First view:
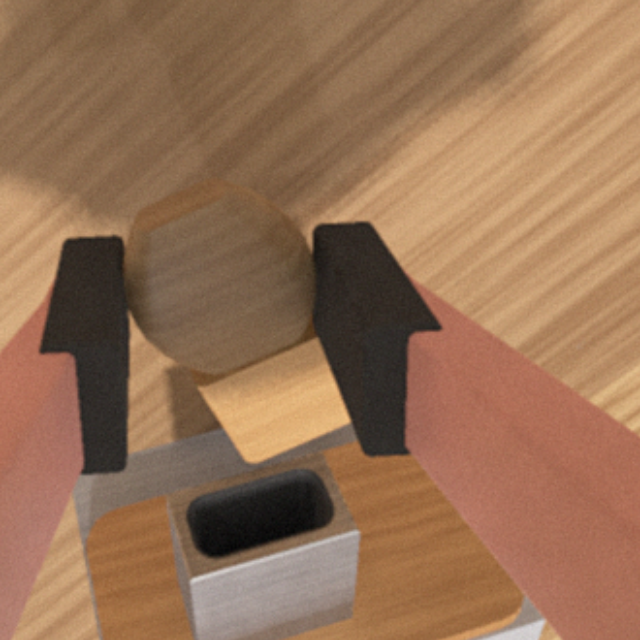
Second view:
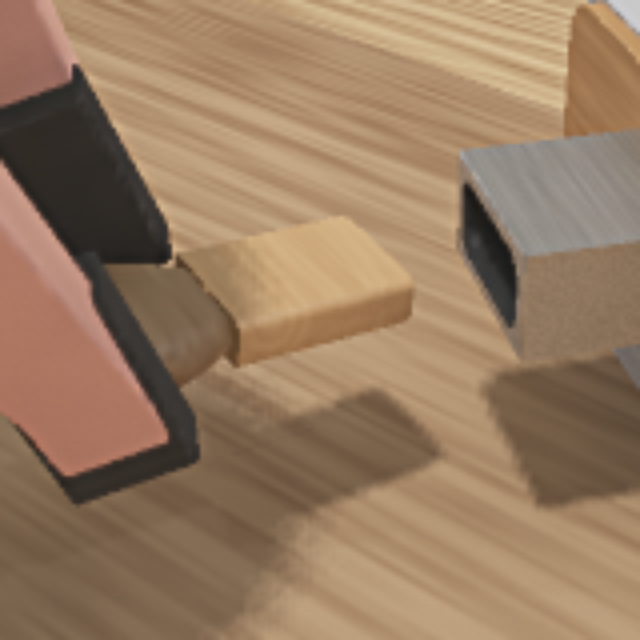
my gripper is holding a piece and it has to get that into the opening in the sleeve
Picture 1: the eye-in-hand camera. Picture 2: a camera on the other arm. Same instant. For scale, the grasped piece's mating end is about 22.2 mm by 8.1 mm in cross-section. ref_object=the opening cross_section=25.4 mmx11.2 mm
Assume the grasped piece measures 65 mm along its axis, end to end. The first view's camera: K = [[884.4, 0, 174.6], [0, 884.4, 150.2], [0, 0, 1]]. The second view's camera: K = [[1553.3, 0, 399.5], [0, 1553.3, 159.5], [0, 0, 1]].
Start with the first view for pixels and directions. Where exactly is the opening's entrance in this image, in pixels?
[260, 511]

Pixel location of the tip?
[295, 424]

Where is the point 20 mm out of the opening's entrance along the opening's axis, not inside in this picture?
[257, 447]

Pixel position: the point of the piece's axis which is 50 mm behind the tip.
[214, 269]

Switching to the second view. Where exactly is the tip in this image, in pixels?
[376, 266]

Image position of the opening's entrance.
[487, 252]

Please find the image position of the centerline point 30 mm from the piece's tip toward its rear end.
[200, 310]

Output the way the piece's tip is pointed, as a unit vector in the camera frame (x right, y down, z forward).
[0.85, -0.18, 0.50]

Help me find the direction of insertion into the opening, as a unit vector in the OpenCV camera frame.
[0.97, -0.12, 0.23]

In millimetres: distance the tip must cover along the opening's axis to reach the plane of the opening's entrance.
14.8 mm

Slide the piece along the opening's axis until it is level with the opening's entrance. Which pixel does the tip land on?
[468, 254]

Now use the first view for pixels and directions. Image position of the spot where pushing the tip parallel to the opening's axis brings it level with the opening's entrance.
[295, 471]

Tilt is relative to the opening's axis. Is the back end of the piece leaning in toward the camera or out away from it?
toward

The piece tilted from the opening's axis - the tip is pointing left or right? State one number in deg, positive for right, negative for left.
+14

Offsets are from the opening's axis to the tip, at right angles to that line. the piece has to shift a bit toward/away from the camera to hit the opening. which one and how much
toward, 8.7 mm

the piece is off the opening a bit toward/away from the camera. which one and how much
away, 8.7 mm

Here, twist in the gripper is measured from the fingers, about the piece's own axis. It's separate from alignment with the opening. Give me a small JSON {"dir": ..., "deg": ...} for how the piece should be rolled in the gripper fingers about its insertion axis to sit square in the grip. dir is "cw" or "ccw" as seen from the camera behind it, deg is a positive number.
{"dir": "cw", "deg": 12}

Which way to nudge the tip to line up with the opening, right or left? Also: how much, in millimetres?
Left, 6.8 mm

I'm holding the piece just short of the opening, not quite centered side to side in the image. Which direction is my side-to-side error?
Rightward.

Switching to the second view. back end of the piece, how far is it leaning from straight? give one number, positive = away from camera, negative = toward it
-17°

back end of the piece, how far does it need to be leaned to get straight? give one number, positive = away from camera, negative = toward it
+17°
